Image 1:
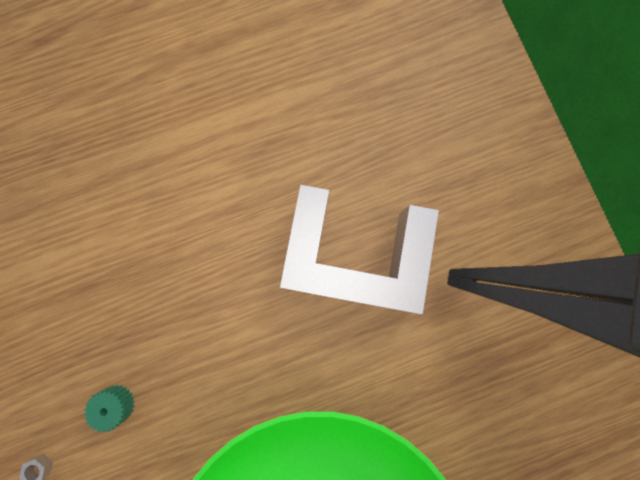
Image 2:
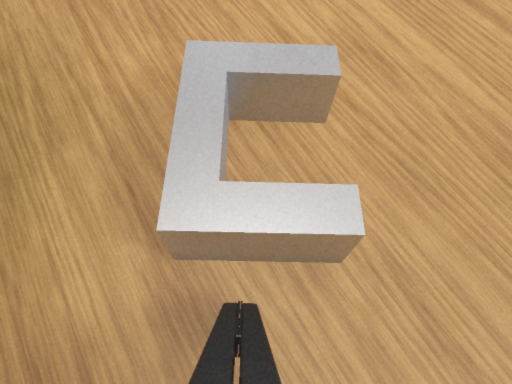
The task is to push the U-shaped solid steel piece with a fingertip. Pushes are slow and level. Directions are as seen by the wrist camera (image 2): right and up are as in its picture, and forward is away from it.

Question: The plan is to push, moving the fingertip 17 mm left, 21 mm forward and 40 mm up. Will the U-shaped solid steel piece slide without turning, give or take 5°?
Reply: No

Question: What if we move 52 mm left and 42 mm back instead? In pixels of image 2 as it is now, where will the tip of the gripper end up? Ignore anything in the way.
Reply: (21, 370)
